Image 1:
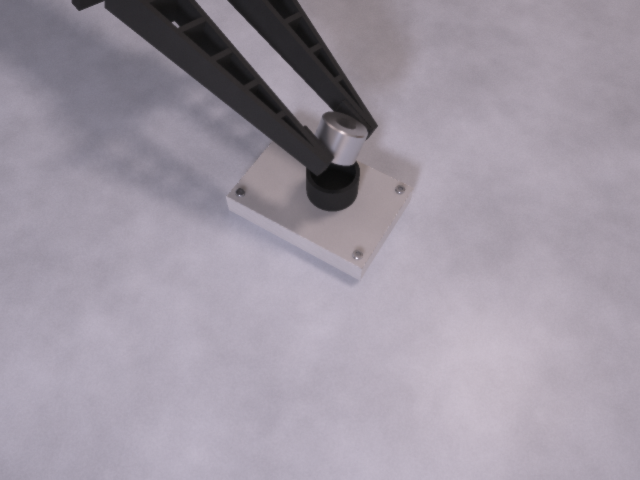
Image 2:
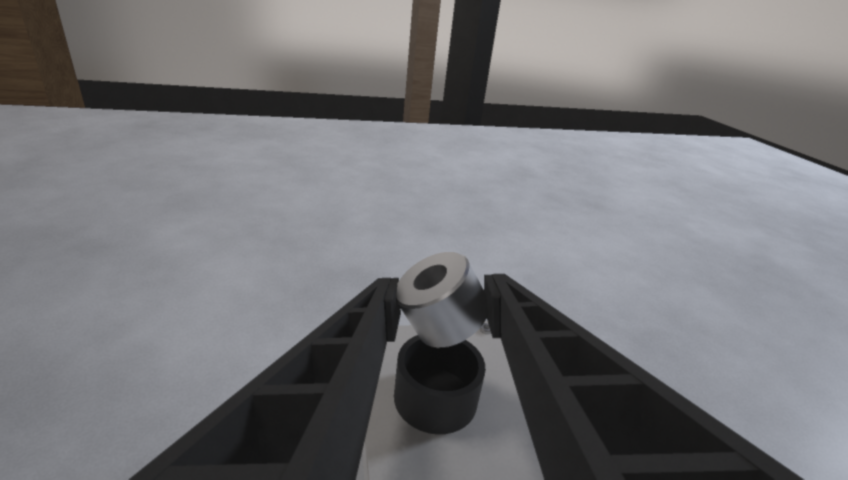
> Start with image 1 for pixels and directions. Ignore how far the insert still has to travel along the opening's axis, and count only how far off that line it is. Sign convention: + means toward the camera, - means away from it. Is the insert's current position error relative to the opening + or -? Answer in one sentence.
The error is +.
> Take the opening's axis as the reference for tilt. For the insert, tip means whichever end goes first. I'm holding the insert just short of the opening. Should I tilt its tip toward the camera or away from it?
Away from the camera.
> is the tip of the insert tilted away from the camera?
no
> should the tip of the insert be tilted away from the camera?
yes
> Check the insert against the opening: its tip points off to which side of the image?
Left
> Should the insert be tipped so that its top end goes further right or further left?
left
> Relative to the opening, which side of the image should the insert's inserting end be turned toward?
Right
